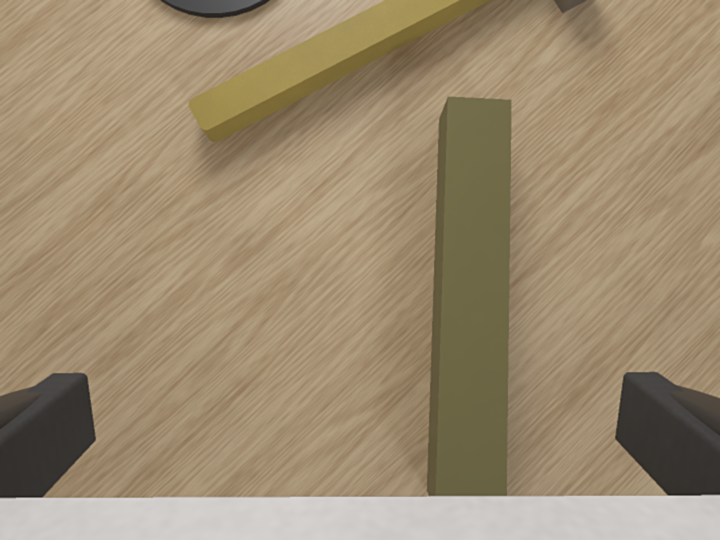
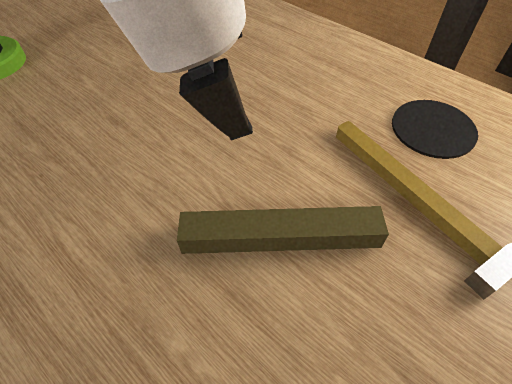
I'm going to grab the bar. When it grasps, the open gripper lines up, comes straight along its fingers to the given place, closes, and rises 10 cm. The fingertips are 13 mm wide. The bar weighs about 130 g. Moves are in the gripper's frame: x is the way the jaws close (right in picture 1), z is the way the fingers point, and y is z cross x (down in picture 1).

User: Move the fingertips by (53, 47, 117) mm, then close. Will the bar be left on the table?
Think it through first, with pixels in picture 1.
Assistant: Open fingertips: (356, 372) and (584, 371)
Their height above the table: 17 mm
Way in: clear.
The fingers overlap it by 11 mm from their tips.
Width at the pads: 31 mm
Once gripped, the pads press on it head-on.
Weight: about 130 g
Center of mass: (469, 295)
The pads can hold that.
Answer: No
